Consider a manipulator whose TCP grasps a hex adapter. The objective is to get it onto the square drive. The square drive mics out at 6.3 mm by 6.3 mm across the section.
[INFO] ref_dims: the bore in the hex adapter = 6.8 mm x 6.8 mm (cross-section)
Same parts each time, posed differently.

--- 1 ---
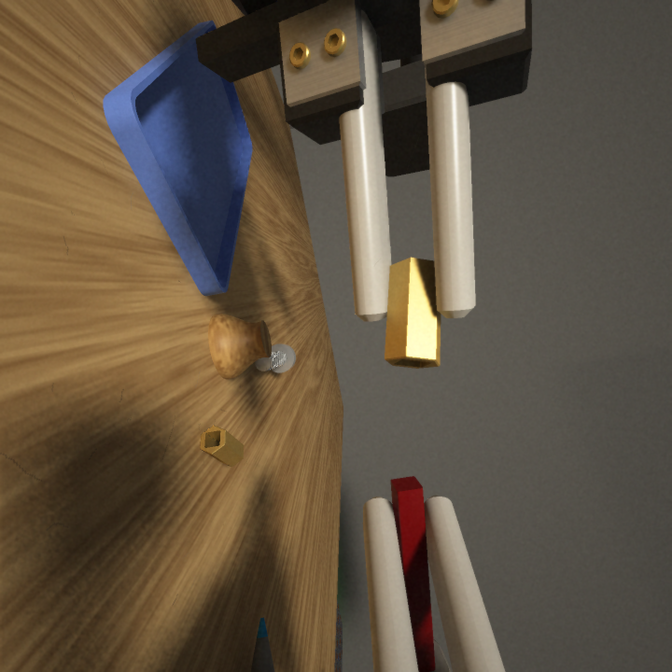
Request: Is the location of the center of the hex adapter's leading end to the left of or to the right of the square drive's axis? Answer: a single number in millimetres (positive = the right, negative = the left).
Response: 3.4
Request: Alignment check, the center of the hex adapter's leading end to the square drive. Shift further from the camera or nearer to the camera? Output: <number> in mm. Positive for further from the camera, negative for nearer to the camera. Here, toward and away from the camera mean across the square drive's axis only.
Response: 4.3
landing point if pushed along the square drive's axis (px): [421, 492]
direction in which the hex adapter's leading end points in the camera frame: [-0.09, 0.96, -0.25]
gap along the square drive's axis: 30.1 mm

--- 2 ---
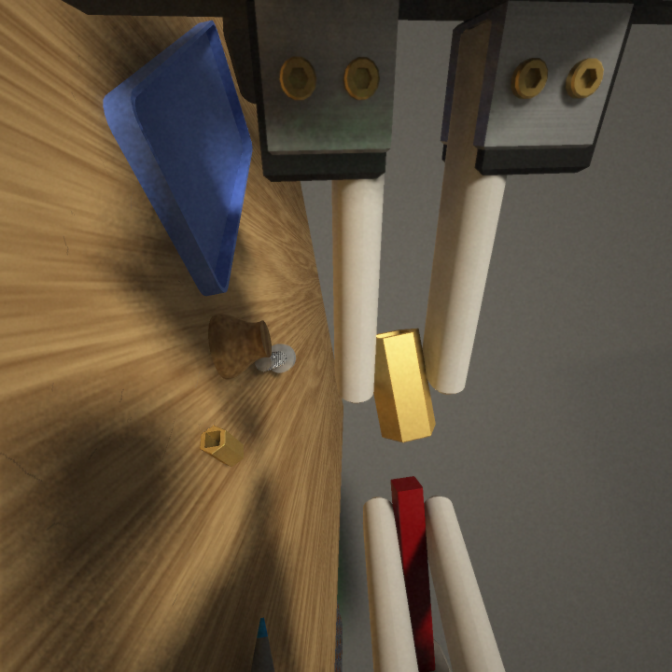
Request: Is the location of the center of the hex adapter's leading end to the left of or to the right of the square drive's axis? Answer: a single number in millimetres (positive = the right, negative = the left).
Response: 1.6
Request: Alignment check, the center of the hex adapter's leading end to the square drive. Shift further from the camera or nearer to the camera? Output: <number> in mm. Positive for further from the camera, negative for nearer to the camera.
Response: 4.1
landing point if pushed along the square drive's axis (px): [413, 492]
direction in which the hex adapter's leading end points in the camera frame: [0.19, 0.98, 0.09]
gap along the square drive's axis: 14.5 mm

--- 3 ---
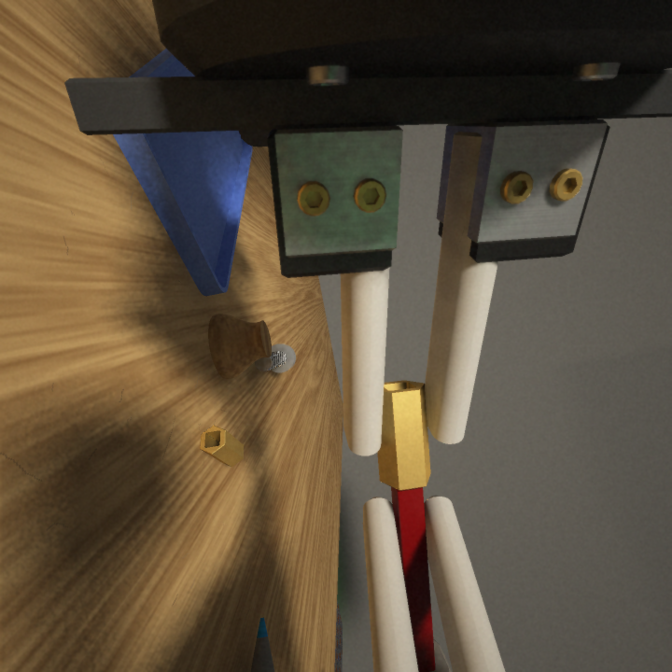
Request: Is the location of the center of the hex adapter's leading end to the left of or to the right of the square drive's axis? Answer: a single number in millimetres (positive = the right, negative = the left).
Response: -0.1
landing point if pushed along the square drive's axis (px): [405, 483]
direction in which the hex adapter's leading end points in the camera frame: [0.09, 0.99, 0.09]
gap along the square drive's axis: 1.3 mm
